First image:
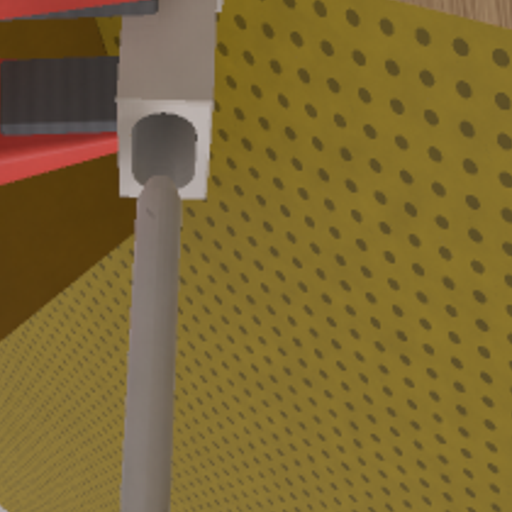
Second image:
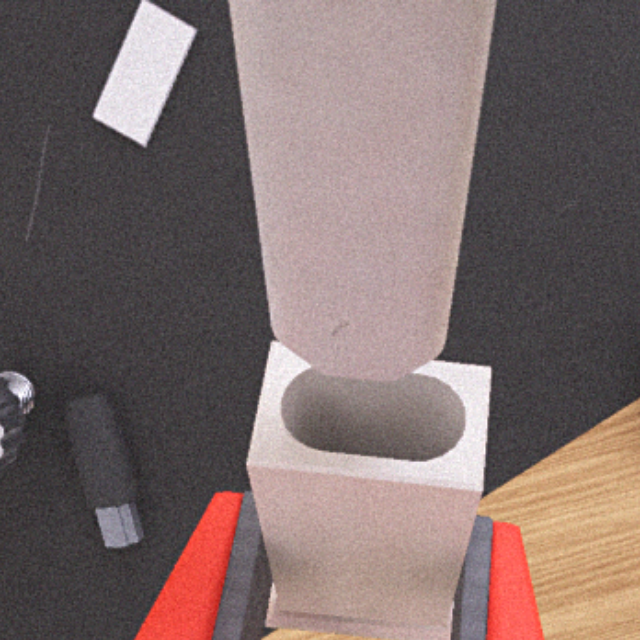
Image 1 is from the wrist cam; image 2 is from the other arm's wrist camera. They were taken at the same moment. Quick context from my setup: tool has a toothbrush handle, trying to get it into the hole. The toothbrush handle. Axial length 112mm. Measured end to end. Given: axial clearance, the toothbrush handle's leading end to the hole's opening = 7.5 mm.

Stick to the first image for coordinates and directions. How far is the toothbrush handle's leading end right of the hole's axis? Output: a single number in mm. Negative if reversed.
-0.2
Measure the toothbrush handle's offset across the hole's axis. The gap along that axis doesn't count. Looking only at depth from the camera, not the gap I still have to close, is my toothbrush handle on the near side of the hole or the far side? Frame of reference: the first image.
It's on the near side.
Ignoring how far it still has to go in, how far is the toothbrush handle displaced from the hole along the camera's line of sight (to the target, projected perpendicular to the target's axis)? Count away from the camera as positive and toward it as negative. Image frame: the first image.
-1.2 mm
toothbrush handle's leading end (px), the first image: x=160, y=194
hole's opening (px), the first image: x=163, y=154
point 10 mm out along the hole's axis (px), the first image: x=160, y=216
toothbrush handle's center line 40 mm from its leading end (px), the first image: x=147, y=476
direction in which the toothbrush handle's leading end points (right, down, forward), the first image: [0.05, -0.93, 0.37]
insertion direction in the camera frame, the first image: [0.06, -0.93, 0.37]
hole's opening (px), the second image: x=374, y=411
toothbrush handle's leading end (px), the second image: x=359, y=360
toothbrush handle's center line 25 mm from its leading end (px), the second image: x=361, y=86
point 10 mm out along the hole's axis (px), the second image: x=376, y=341
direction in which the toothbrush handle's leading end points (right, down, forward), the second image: [-0.11, 0.45, 0.89]
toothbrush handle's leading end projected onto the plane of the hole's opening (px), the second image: x=359, y=411
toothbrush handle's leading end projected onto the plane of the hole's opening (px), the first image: x=162, y=147
